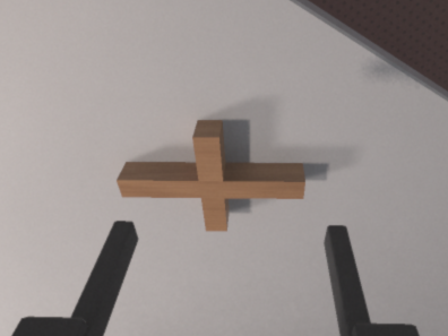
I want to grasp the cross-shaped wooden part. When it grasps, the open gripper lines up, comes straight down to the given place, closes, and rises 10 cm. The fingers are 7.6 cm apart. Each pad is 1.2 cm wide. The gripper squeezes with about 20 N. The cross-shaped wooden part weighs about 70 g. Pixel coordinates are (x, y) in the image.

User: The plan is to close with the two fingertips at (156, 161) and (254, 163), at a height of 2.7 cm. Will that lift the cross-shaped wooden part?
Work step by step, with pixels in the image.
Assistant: Way in: clear.
Between the pads: nothing. They close 0.4 cm short of it.
Answer: No
